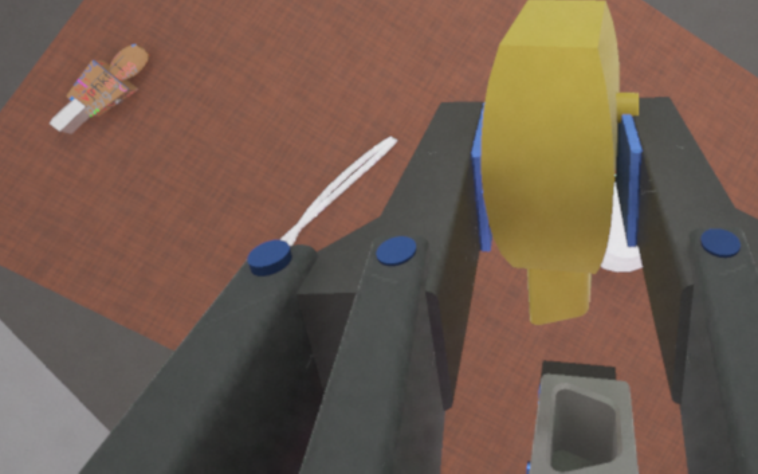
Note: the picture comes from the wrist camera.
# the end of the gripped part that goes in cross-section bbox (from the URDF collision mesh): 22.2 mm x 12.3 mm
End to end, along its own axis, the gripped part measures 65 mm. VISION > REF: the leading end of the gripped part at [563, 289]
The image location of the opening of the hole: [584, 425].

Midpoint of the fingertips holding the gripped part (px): [556, 144]
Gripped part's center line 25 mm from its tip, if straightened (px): [570, 184]
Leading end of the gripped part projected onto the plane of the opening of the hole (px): [555, 416]
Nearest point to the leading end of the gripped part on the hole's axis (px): [593, 296]
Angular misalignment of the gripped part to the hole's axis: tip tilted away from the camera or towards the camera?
Away
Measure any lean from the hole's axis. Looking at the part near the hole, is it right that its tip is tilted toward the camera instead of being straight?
No
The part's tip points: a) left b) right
b
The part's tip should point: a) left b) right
a
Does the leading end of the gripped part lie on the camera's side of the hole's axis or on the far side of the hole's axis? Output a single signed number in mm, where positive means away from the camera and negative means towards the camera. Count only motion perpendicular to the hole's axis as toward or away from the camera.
+2
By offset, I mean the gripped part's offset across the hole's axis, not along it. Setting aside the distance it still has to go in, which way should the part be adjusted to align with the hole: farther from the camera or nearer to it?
Nearer
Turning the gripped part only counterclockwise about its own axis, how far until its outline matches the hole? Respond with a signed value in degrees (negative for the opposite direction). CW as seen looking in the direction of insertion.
+3
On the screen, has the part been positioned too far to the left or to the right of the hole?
It has been positioned too far to the left.
